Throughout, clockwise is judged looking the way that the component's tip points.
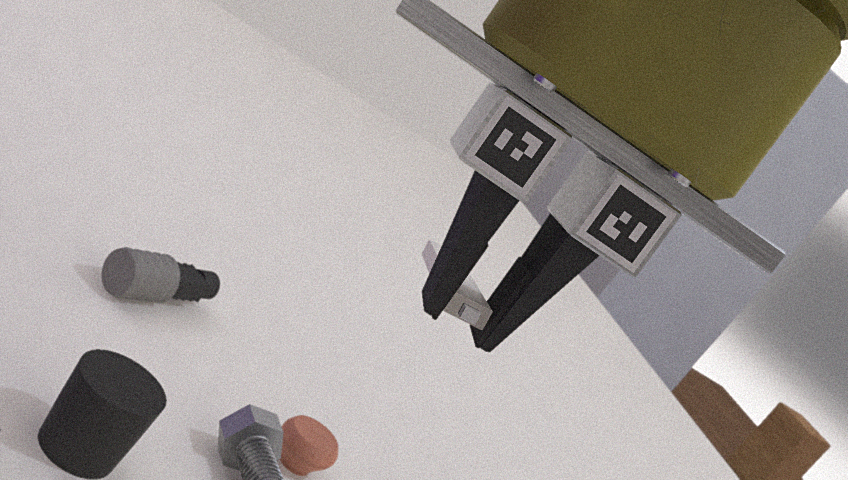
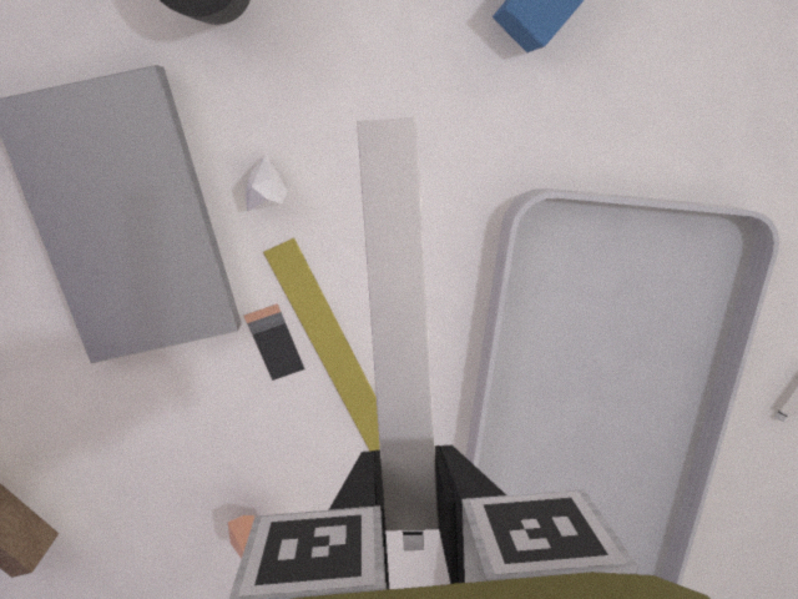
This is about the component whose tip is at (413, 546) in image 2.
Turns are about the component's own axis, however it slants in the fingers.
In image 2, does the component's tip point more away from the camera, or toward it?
away
